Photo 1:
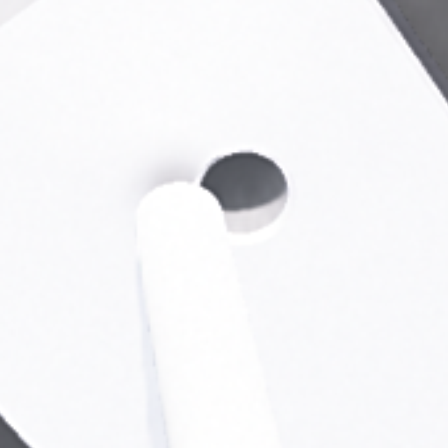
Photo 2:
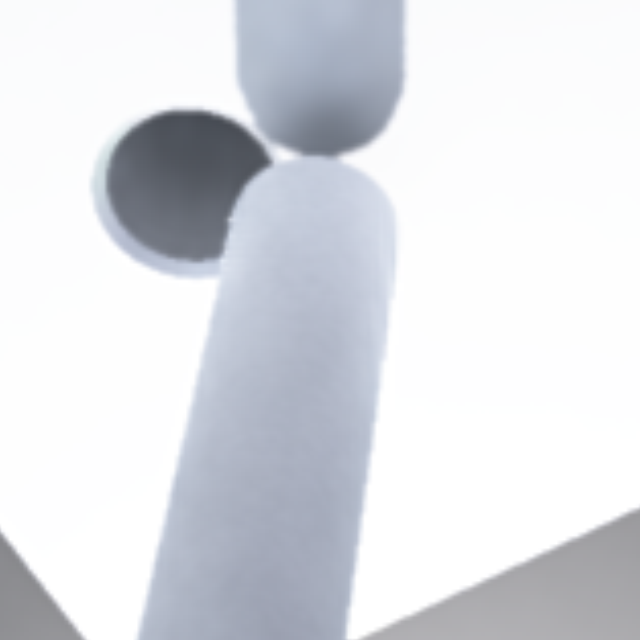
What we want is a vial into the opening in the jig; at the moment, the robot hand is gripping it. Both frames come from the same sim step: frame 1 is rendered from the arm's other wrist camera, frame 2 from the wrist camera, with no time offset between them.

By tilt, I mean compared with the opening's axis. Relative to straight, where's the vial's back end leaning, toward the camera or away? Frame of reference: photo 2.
It's leaning toward the camera.
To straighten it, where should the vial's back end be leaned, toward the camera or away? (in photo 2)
It should be leaned away from the camera.
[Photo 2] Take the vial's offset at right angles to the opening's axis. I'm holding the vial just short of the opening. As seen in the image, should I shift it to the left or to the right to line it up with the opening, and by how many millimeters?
To the left, 8.4 mm
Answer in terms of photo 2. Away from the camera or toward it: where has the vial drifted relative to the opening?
Toward it
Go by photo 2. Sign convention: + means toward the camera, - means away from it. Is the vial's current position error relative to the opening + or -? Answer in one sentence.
The error is +.
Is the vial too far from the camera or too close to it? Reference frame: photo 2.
Too close to the camera, by 1.8 mm.
